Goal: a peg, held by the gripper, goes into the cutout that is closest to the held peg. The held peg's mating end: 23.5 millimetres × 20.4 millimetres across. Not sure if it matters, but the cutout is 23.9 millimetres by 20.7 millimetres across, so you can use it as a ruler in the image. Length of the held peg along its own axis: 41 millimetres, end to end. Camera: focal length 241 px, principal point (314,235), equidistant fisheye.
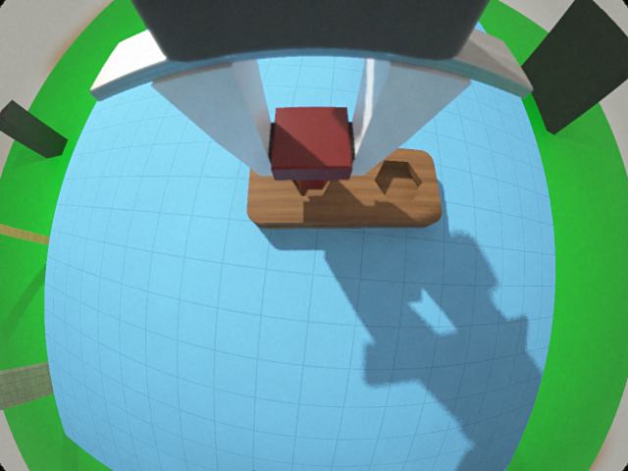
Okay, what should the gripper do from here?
It's lined up and straight, so push it straight in.
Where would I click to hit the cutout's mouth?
(312,179)
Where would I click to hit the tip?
(311,173)
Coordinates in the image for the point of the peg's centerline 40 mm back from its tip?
(311,134)
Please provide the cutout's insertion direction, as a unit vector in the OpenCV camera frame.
[0.00, 0.18, 0.98]
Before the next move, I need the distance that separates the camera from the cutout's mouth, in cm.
14.8 cm
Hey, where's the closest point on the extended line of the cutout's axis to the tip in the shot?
(312,173)
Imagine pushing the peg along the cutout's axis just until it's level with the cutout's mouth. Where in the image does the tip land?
(311,179)
